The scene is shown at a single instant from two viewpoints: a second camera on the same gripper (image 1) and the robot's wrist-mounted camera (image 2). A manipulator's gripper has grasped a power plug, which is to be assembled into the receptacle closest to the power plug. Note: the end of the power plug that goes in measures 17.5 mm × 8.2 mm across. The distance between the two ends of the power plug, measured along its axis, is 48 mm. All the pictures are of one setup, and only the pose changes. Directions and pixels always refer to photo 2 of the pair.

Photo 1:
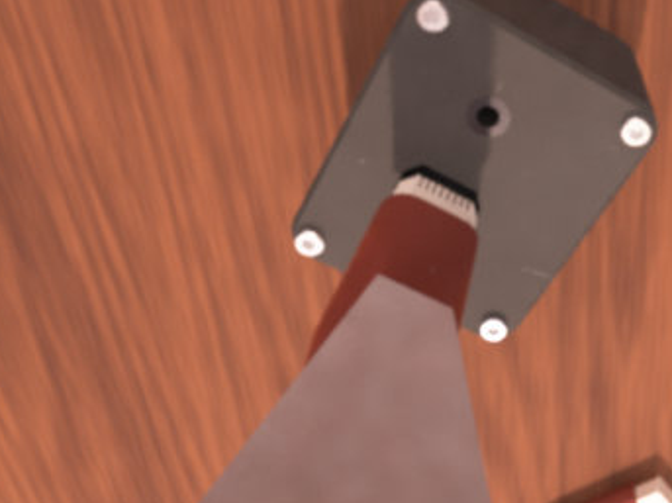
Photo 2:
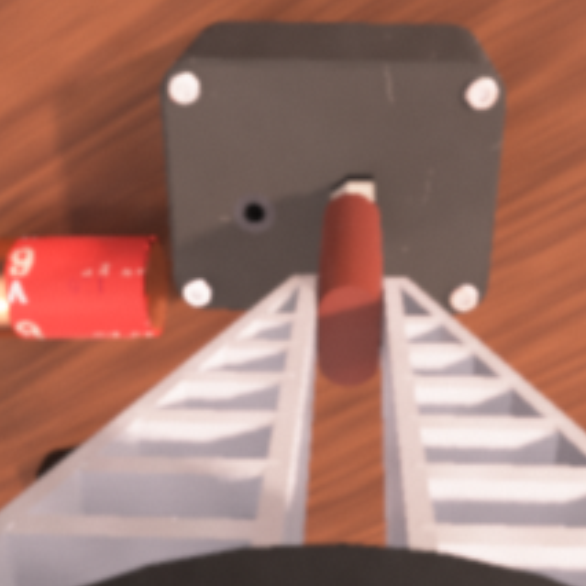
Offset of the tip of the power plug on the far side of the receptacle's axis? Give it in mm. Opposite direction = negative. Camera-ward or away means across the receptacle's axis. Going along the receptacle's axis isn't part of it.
0.0
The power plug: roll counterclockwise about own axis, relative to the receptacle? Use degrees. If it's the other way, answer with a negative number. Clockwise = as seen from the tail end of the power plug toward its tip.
0
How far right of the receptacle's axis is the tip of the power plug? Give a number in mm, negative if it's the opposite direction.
0.0
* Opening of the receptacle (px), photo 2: (351, 214)

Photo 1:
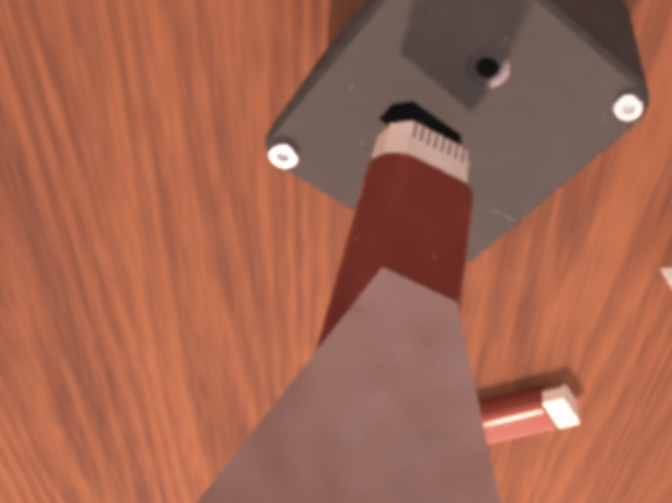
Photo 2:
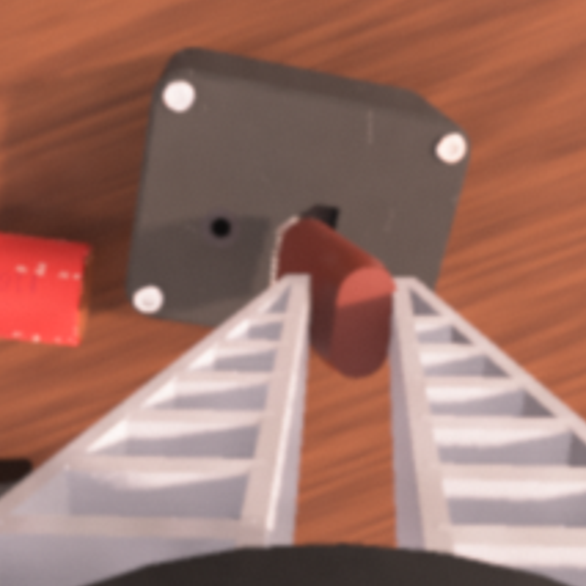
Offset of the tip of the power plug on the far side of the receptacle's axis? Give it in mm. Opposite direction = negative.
-1.8
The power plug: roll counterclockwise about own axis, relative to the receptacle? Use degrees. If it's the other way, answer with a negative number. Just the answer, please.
2
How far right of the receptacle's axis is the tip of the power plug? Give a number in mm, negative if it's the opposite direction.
-5.2
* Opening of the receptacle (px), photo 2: (313, 243)
